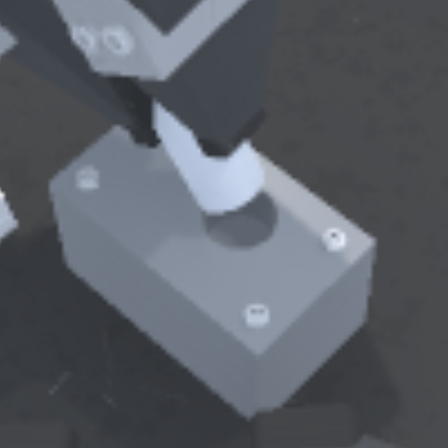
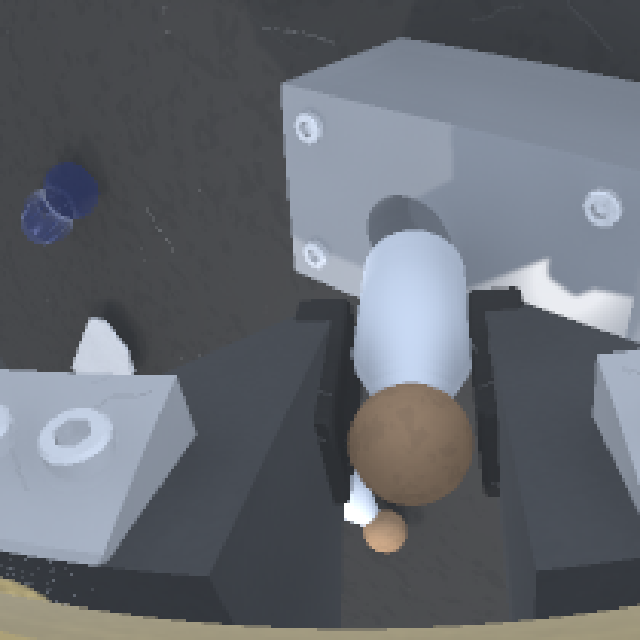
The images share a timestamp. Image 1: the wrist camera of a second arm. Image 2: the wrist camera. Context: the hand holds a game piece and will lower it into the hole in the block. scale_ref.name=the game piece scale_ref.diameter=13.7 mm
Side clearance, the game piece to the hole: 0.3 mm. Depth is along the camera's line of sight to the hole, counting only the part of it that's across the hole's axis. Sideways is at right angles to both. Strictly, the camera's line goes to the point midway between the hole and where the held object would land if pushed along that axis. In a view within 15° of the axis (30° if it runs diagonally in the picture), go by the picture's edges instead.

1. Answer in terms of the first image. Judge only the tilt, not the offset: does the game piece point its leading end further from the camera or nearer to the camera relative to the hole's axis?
nearer
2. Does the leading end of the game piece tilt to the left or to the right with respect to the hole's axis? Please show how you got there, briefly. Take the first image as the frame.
Leading end at [232, 190]
10 mm back along its center line: [210, 149]
If it were straight, that would be at [232, 159]
The difference has a component of 22.0 px to the left
At about 5.47 px/mm, that's 22.0 / 5.47 = 4.0 mm
Its tail end leans asin(4.0 / 10) = 24° that way, so its leading end points to the right
Answer: right
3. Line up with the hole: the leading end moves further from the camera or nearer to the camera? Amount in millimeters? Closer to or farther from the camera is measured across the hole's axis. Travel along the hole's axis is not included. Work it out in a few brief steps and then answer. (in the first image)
The first image: leading end at [232, 190], hole at [239, 216]
The second image: leading end at [414, 272], hole at [408, 242]
Let g be the gap along the axis, d the offset away from the first image's camera, and s the offset to the right in the first image
s ≈ -1.2 mm
In the first image it looks 5.1 mm out along the axis: 0.53 g + 0.85 d = 5.1
In the second image it looks 2.0 mm out along the axis: 0.69 g + 0.06 d + 0.72 s = 2.0
Solving: g = 3.8 mm, d = 3.6 mm
Answer: nearer, 3.6 mm
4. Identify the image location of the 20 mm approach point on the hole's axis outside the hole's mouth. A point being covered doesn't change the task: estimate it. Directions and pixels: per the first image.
[238, 156]
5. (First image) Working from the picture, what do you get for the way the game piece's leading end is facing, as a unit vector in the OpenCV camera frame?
[0.41, 0.76, 0.50]
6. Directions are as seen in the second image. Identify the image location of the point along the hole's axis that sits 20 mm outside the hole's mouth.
[319, 313]
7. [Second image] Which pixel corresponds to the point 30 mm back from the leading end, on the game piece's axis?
[411, 425]
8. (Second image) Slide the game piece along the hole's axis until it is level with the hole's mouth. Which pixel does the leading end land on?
[428, 259]
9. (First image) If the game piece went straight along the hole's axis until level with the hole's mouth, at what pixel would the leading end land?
[233, 201]
